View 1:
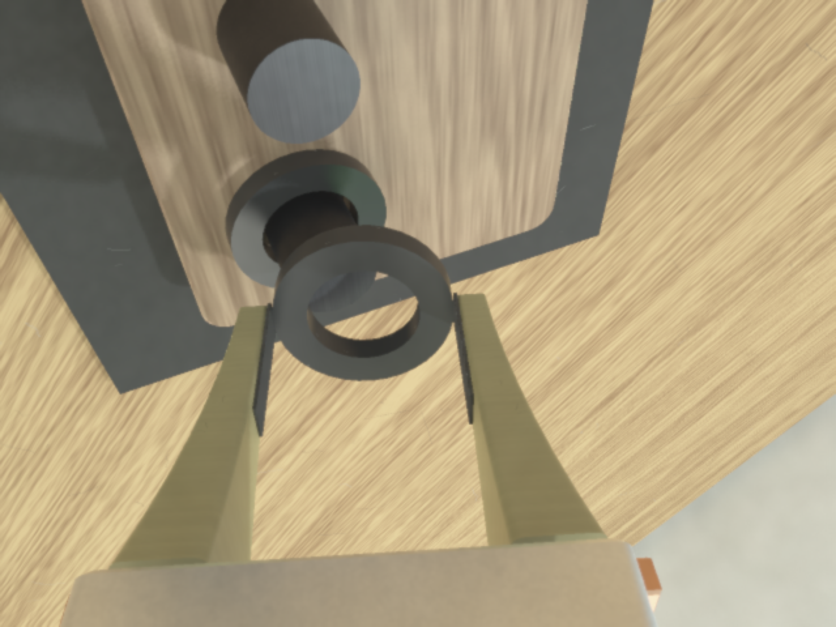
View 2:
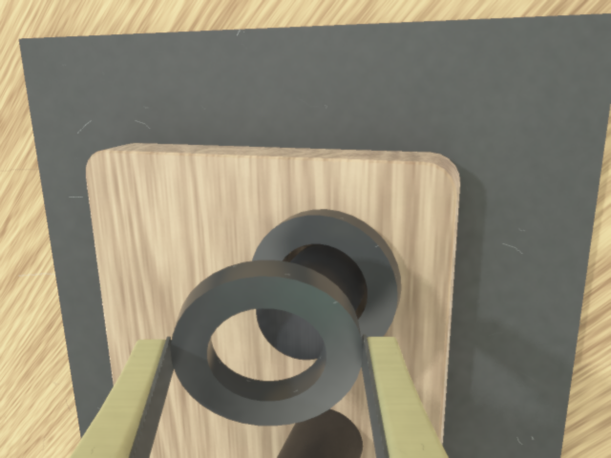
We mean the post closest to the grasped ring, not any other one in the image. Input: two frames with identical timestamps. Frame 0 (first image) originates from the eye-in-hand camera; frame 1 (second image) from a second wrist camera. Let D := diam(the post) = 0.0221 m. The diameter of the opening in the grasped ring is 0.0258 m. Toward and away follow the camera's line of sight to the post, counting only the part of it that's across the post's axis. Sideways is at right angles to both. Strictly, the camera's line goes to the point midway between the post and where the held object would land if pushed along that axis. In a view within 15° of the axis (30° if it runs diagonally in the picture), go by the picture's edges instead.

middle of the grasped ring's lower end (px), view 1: (363, 298)
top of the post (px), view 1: (334, 280)
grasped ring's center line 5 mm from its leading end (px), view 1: (363, 312)
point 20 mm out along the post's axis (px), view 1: (363, 340)
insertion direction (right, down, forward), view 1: [-0.38, -0.71, 0.60]
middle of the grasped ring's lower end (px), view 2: (268, 337)
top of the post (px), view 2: (298, 318)
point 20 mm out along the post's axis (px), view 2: (267, 360)
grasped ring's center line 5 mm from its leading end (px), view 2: (267, 352)
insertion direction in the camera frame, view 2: [0.32, -0.28, 0.90]
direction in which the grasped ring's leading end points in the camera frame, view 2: [0.00, -0.46, 0.89]
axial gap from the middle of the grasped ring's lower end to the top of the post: 9.1 mm
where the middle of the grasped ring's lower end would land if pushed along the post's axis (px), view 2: (282, 320)
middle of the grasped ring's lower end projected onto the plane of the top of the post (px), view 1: (350, 272)
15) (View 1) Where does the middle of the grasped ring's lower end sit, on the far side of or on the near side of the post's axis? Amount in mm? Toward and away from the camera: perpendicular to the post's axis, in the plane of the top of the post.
near side, 0.1 mm
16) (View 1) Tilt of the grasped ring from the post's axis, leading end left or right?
right
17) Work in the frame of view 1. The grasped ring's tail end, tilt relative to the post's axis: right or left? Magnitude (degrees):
left, 16°
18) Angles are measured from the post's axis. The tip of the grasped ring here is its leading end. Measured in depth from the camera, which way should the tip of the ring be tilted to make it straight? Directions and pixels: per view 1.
Toward the camera
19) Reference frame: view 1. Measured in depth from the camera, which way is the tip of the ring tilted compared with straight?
Away from the camera
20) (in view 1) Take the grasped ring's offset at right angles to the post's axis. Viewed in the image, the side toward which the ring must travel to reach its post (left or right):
Left
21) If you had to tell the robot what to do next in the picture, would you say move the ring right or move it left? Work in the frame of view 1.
I'd say move it left.
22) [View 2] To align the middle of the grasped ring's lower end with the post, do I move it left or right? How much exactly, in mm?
right, 2.9 mm
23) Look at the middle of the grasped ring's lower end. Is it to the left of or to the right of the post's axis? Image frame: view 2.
left
